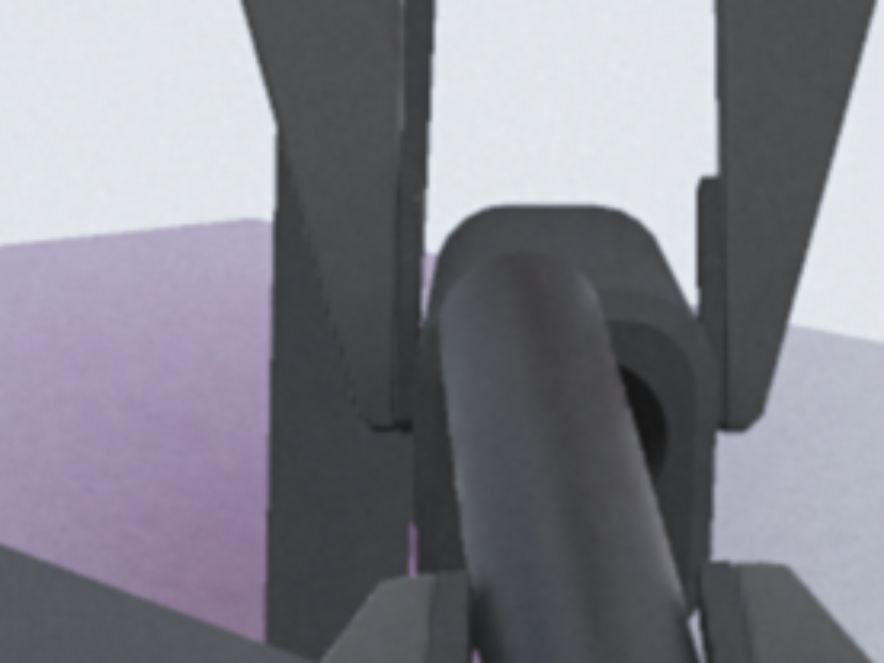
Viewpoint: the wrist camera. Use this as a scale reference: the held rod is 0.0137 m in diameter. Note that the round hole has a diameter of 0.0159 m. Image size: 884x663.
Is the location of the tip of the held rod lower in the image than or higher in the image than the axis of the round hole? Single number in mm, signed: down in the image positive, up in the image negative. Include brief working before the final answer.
Tip at [518, 317], round hole at [580, 441]
Gap along the axis ≈ 5.8 mm
Pushed straight in, it lands at [517, 303]
Its miss has a component of 138.7 px up in the image
Scale that way ≈ 11.02 px/mm
Offset = 138.7 / 11.02 = 12.6 mm
Answer: -12.6
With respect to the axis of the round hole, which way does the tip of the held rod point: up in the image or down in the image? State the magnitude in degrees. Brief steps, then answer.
Tip at [518, 317]
30 mm back along its center line: [561, 527]
If it were straight, that would be at [522, 413]
The difference has a component of 120.7 px down in the image
At about 13.95 px/mm, that's 120.7 / 13.95 = 8.7 mm
Its tail end leans asin(8.7 / 30) = 17° that way, so its tip points up in the image
Answer: Up, 17°
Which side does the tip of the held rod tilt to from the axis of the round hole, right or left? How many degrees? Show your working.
Tip at [518, 317]
30 mm back along its center line: [561, 527]
If it were straight, that would be at [522, 413]
The difference has a component of 38.2 px right
At about 14.62 px/mm, that's 38.2 / 14.62 = 2.6 mm
Its tail end leans asin(2.6 / 30) = 5° that way, so its tip points left
Answer: Left, 5°
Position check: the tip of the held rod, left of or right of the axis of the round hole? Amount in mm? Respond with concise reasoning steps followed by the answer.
Tip at [518, 317], round hole at [580, 441]
Gap along the axis ≈ 5.8 mm
Pushed straight in, it lands at [517, 303]
Its miss has a component of 61.8 px left
Scale that way ≈ 11.34 px/mm
Offset = 61.8 / 11.34 = 5.4 mm
Answer: Left, 5.4 mm
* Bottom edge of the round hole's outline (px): [580, 524]
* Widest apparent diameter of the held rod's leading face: 129 px
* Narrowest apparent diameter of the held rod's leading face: 112 px
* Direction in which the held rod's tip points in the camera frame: [-0.12, -0.57, 0.81]
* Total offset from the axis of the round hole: 13.7 mm
